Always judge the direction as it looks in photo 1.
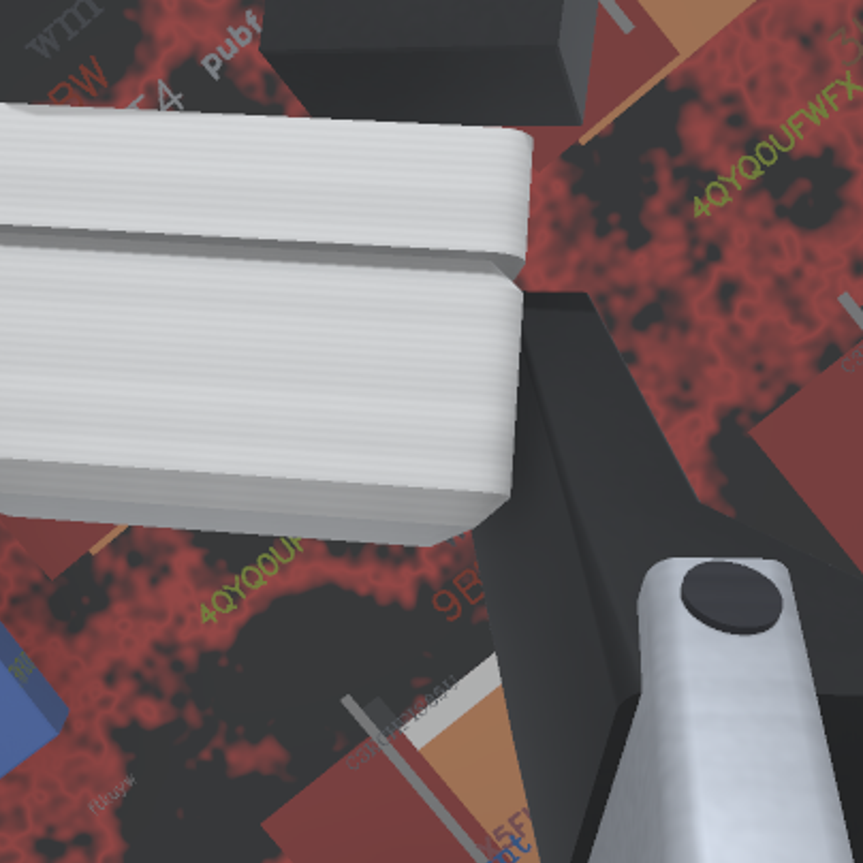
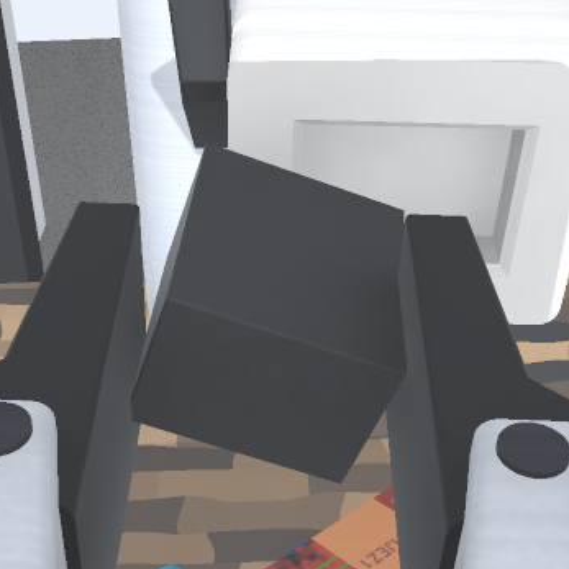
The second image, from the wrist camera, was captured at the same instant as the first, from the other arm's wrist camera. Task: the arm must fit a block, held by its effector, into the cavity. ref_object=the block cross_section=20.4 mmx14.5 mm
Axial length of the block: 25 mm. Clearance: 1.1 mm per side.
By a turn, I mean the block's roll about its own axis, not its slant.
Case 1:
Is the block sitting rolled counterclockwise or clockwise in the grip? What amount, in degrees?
17° counterclockwise
